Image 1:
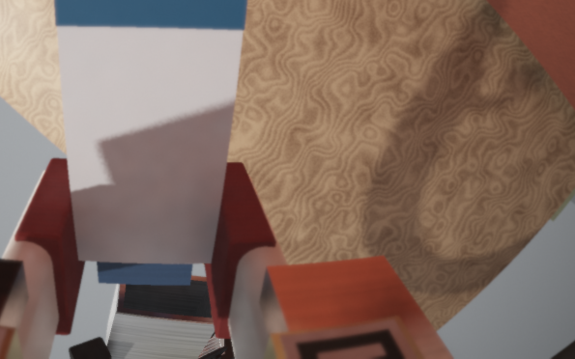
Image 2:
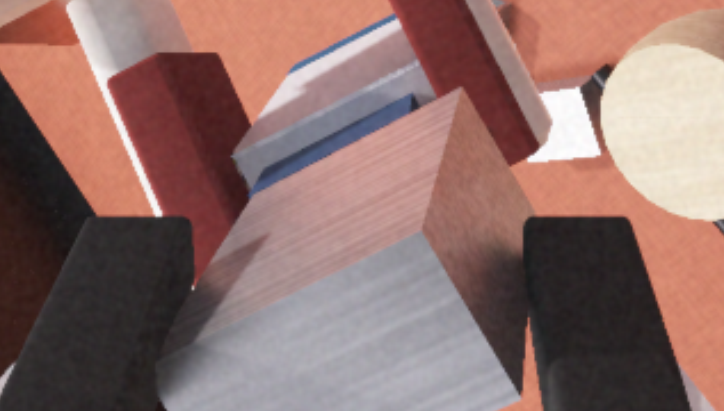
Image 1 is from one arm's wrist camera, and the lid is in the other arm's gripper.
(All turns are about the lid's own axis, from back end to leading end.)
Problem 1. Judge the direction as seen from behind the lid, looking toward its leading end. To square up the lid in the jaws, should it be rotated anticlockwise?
No

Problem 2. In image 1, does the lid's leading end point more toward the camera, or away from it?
Toward
